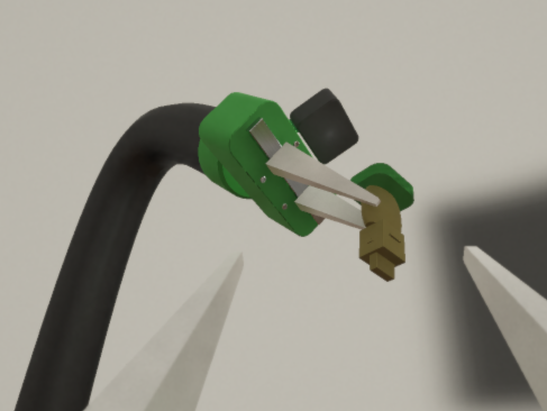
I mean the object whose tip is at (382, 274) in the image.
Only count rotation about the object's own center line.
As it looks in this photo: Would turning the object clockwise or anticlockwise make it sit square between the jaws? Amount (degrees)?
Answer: 19° clockwise
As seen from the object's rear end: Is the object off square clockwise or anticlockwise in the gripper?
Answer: Clockwise
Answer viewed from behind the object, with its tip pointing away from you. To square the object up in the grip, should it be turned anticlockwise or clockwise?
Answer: Anticlockwise
